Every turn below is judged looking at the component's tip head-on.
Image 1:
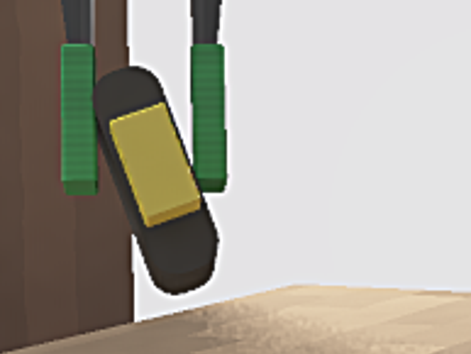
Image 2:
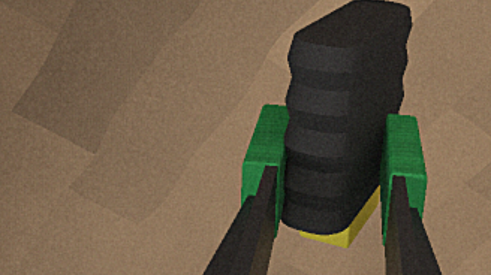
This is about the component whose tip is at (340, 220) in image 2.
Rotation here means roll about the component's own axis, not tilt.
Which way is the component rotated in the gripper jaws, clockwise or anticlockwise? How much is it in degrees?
anticlockwise, 19 deg
